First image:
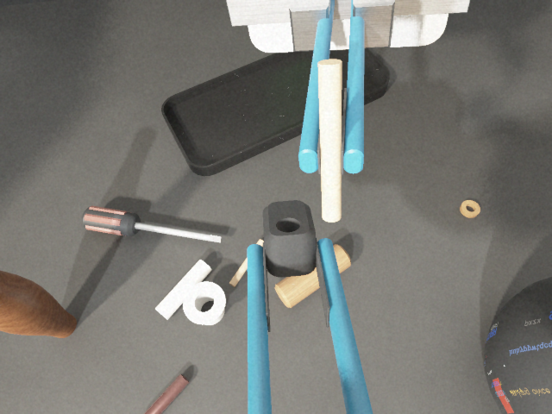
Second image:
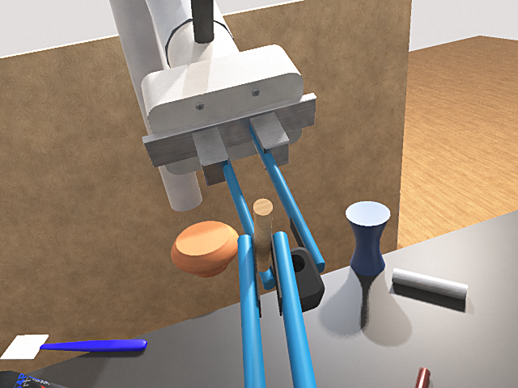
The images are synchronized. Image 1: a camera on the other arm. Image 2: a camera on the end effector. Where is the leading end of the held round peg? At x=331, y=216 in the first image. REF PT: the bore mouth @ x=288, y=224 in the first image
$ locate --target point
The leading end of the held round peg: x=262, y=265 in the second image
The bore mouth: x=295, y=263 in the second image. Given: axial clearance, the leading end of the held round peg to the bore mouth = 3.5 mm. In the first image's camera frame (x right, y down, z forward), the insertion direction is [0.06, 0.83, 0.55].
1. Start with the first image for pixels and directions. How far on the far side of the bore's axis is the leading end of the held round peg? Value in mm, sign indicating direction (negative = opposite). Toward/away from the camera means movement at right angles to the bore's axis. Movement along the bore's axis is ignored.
-0.7
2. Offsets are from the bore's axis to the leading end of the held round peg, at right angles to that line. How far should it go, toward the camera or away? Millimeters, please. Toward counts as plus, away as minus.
-0.7 mm
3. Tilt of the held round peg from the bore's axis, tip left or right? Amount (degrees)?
right, 1 degree
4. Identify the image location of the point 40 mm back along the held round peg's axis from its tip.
x=330, y=93
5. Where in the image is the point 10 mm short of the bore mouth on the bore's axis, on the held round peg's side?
x=286, y=199
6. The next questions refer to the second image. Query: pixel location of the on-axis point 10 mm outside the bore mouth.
x=296, y=254
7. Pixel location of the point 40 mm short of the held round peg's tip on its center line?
x=262, y=219
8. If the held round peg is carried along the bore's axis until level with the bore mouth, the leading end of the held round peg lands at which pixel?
x=262, y=268
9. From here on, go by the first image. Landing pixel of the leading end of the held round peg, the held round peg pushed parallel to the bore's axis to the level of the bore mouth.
x=331, y=225
